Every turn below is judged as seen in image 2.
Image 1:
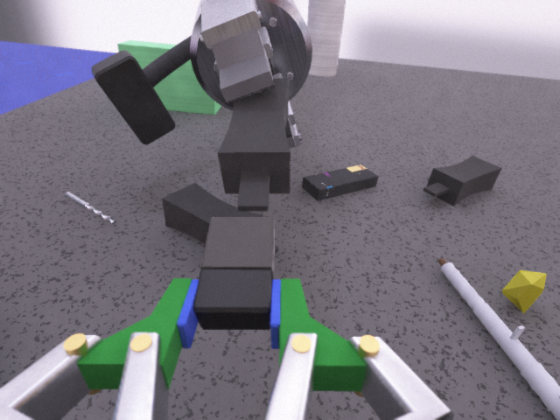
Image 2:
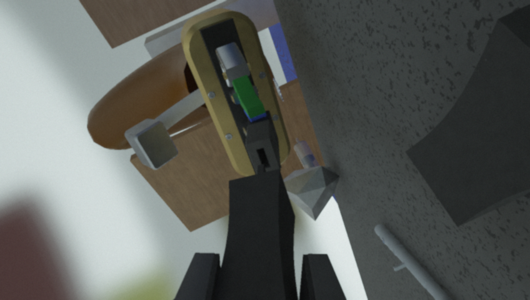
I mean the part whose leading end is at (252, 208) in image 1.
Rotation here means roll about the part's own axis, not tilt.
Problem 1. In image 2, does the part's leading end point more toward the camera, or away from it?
away

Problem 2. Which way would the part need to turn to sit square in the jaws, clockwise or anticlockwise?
clockwise
